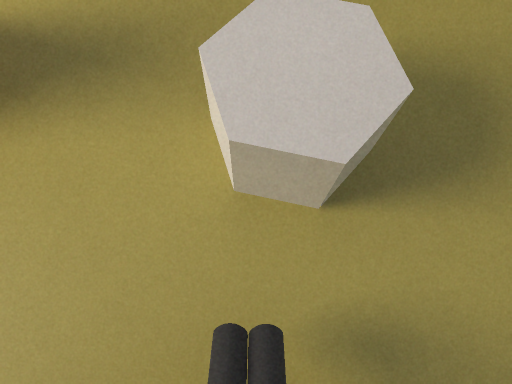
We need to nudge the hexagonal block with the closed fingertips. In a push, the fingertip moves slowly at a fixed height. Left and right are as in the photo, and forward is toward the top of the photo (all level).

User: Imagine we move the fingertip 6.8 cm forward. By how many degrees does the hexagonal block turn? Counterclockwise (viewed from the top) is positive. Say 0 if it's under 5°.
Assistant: -15

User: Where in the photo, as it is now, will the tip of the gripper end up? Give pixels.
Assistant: [249, 126]

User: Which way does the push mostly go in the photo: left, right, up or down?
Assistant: up

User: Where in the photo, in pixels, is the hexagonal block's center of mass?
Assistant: [296, 106]

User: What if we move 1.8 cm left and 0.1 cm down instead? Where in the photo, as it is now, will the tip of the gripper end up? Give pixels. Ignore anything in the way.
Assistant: [184, 335]
